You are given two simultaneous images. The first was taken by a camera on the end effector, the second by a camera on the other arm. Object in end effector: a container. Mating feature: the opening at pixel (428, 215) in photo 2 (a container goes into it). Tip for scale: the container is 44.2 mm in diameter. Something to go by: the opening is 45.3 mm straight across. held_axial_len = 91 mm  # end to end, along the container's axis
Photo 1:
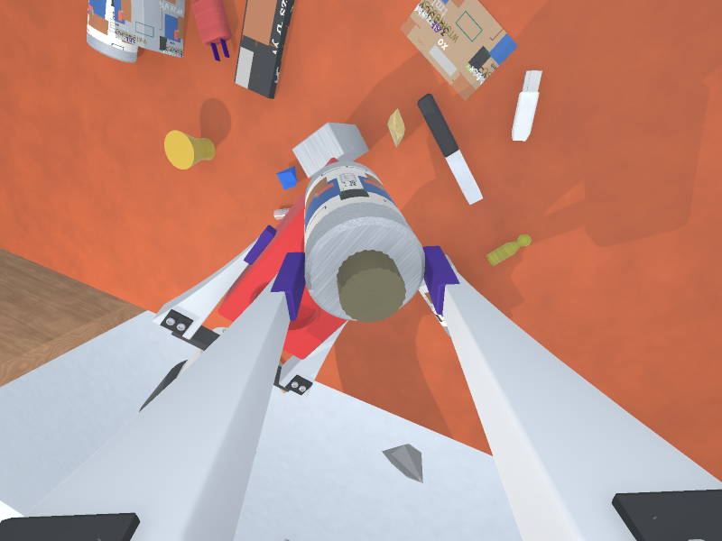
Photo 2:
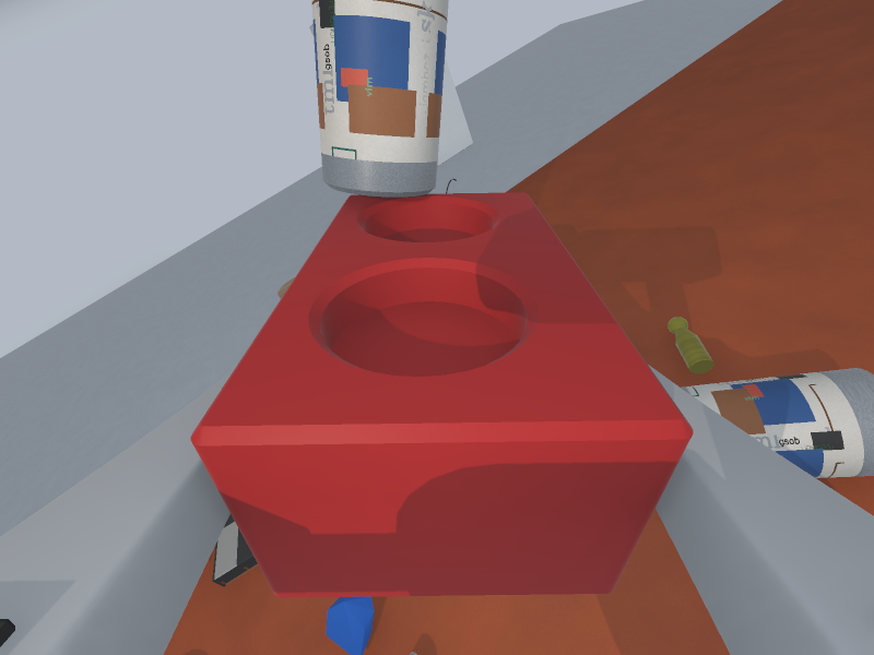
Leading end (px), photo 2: (380, 187)
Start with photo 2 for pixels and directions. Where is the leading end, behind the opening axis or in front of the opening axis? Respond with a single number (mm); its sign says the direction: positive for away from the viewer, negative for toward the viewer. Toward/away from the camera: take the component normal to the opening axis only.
29
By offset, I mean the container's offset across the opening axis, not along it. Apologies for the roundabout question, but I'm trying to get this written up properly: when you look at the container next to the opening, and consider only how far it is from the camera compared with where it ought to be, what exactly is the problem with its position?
It's too far from the camera
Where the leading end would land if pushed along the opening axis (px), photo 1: (345, 198)
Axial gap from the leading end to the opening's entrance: 3 mm
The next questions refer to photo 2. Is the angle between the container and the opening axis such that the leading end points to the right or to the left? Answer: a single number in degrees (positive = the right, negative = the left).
-6
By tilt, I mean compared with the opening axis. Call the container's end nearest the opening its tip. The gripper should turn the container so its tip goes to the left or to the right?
So the tip goes to the right.
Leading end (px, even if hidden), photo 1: (345, 200)
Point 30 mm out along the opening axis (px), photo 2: (425, 118)
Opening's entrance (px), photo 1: (340, 250)
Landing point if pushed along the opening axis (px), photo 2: (381, 194)
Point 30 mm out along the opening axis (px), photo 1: (338, 277)
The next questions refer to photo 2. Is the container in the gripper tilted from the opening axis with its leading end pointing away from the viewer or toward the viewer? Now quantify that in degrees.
5 degrees toward
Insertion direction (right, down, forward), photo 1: [-0.02, -0.54, 0.84]
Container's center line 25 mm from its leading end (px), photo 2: (380, 116)
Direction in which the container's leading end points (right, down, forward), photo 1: [-0.15, -0.53, 0.83]
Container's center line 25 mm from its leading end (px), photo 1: (350, 218)
